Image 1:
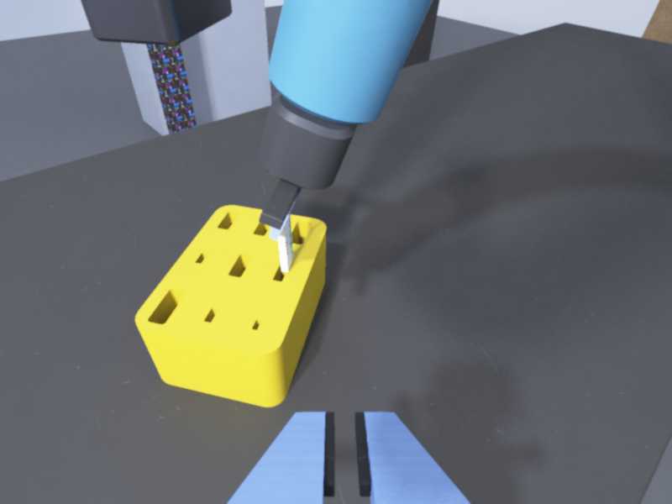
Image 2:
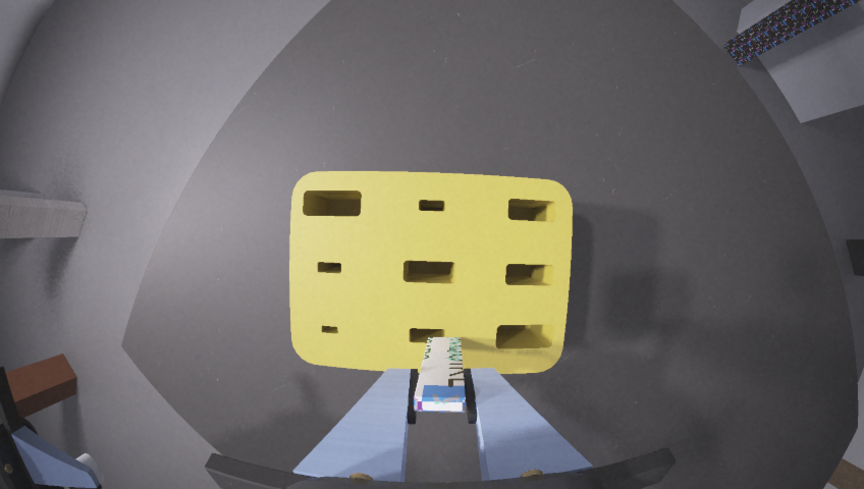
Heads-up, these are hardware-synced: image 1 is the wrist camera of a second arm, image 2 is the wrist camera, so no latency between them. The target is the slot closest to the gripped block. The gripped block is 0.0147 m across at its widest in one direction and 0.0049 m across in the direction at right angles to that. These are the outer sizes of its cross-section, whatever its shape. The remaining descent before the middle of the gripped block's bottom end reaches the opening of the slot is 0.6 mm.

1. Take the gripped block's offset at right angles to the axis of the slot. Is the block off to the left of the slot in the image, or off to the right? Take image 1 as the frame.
It's off to the right.

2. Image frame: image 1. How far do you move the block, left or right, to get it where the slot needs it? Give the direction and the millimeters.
5.0 mm left

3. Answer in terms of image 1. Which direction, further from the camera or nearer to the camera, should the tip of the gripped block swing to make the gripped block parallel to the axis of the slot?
Nearer

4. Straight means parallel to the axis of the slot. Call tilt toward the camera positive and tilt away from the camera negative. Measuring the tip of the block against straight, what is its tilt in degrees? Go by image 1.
-3°

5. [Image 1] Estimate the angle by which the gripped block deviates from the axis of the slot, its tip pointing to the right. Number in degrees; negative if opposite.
1

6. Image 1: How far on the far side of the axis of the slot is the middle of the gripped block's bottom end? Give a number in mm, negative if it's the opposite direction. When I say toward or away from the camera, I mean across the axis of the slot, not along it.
6.6

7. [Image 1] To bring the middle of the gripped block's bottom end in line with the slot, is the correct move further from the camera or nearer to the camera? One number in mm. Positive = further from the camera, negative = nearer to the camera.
-6.6
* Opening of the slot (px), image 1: (281, 272)
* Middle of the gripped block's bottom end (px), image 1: (287, 265)
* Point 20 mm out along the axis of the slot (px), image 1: (279, 251)
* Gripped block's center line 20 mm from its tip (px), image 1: (285, 244)
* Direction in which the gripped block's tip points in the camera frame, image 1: [-0.02, 0.71, 0.71]
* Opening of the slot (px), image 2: (427, 335)
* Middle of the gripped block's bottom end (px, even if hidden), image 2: (444, 341)
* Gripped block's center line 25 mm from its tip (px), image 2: (443, 361)
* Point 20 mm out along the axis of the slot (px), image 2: (426, 350)
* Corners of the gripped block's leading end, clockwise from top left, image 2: (429, 337), (459, 337), (459, 345), (429, 345)
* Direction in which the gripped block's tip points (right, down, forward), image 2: [0.06, -0.02, 1.00]
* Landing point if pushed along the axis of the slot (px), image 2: (444, 341)
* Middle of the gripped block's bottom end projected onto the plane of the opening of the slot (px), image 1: (287, 265)

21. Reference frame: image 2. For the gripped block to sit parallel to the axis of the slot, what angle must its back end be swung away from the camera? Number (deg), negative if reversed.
0
